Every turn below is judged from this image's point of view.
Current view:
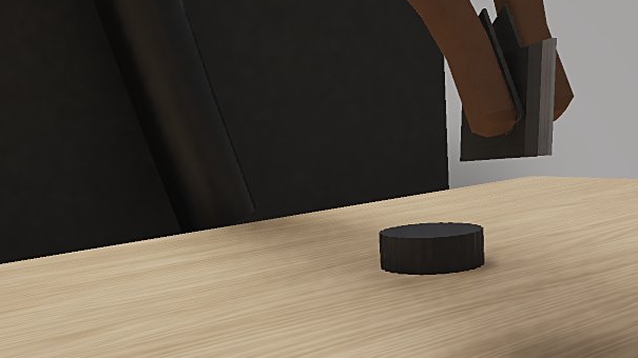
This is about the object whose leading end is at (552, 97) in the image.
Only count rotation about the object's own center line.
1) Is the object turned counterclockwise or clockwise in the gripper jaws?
clockwise
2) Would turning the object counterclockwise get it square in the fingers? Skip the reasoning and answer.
yes
